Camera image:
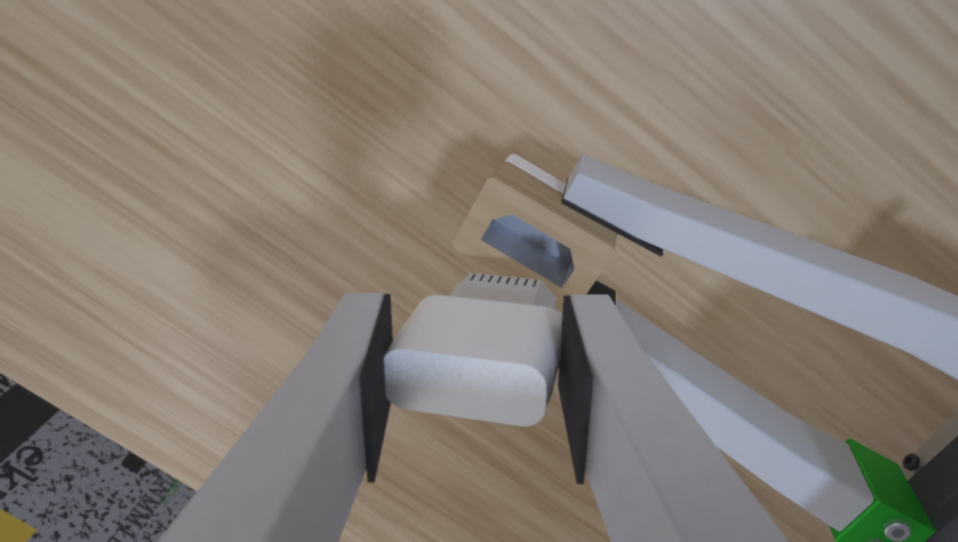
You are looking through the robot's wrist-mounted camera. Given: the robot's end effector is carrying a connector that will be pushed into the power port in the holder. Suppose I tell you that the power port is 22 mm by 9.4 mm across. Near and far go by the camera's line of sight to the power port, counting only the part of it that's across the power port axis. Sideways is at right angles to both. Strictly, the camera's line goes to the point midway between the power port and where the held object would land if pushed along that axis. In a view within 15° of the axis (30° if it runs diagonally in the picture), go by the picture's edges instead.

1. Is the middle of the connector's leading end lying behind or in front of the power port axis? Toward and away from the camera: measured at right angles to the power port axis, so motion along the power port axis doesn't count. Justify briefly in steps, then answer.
Tip at (505, 295), power port at (531, 248)
Gap along the axis ≈ 17.0 mm
Pushed straight in, it lands at (520, 265)
Its miss has a component of 20.4 px away from the viewer
Scale that way ≈ 3.99 px/mm
Offset = 20.4 / 3.99 = 5.1 mm
=> behind

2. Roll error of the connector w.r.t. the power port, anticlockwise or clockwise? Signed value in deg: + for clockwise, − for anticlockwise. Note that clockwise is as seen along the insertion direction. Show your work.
Across its tip, its midline runs from (456, 289) to (556, 300)
Matched to the power port, that would run from (461, 269) to (549, 320)
So it's rolled about 27° anticlockwise
=> -27

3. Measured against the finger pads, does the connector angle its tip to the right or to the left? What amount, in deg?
13° right

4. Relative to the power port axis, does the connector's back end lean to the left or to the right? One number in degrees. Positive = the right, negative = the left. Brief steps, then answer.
Tip at (505, 295)
30 mm back along its center line: (471, 368)
If it were straight, that would be at (468, 366)
The difference has a component of 2.9 px to the right
At about 5.91 px/mm, that's 2.9 / 5.91 = 0.5 mm
Its back end leans asin(0.5 / 30) = 1° that way, so its tip points to the left
=> 1
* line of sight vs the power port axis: 22°
